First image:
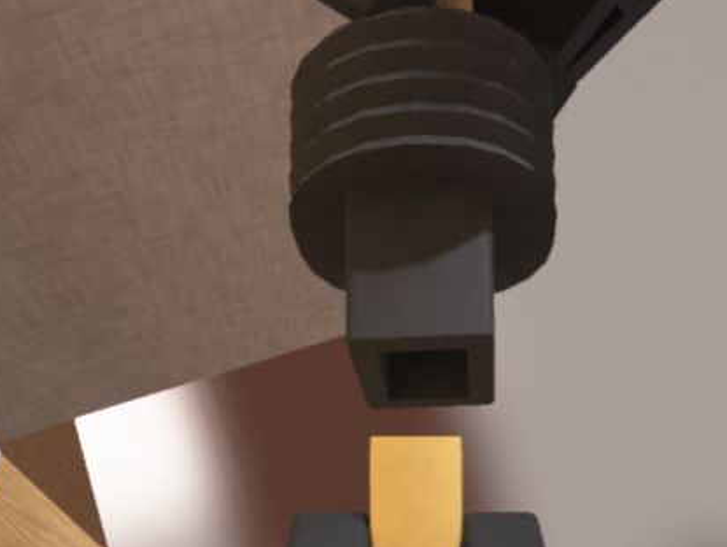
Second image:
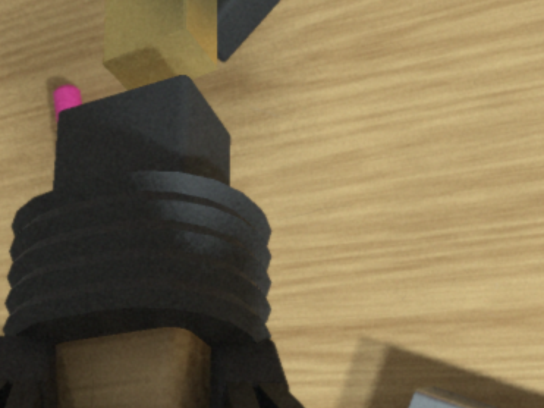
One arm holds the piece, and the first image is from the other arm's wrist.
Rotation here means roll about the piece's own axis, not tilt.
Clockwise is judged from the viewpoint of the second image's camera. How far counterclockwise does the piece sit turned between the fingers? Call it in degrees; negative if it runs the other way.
+28
